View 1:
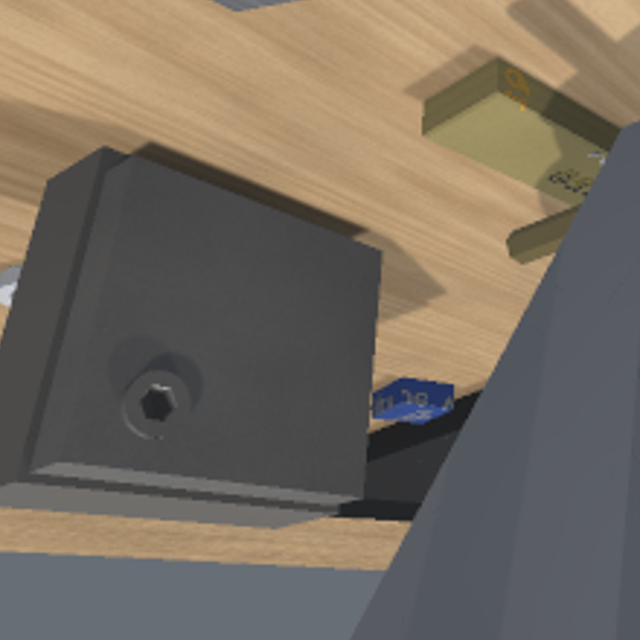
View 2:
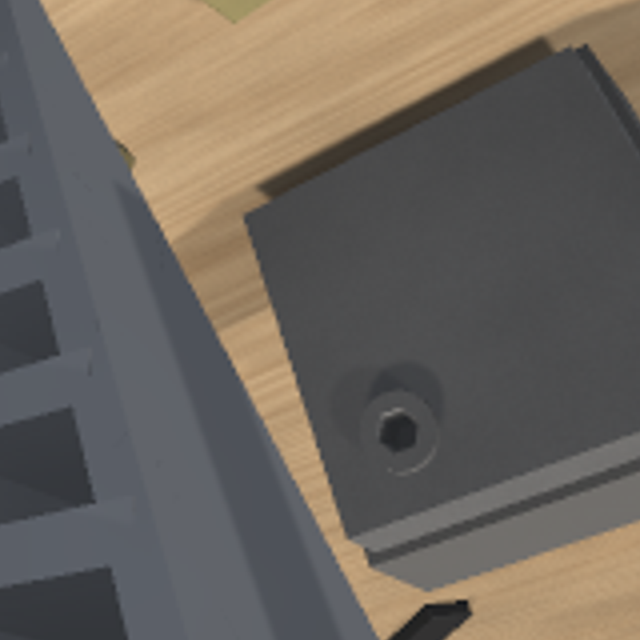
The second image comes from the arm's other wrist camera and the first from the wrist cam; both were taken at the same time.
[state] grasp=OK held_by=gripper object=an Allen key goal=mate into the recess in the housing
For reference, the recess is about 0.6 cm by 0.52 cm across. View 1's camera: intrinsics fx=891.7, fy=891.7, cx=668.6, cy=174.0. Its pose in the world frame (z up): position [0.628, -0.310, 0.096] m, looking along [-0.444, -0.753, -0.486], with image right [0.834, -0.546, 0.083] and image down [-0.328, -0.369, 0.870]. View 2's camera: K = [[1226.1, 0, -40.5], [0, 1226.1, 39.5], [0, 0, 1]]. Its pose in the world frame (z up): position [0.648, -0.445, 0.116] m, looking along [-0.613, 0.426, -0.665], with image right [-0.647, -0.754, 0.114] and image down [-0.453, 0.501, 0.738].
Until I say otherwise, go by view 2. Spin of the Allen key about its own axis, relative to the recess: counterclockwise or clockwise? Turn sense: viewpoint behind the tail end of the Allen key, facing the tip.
clockwise
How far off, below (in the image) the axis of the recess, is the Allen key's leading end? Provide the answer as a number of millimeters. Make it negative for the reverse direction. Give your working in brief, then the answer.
Tip at (117, 168), recess at (397, 430)
Gap along the axis ≈ 75.0 mm
Pushed straight in, it lands at (415, 372)
Its miss has a component of 52.4 px up in the image
Scale that way ≈ 7.05 px/mm
Offset = 52.4 / 7.05 = 7.4 mm
Answer: -7.4
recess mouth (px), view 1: (158, 403)
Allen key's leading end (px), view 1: (516, 248)
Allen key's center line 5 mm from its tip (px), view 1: (543, 237)
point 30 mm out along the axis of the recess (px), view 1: (271, 361)
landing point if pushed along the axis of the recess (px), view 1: (196, 371)
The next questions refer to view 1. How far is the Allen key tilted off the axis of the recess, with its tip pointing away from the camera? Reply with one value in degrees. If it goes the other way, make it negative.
0
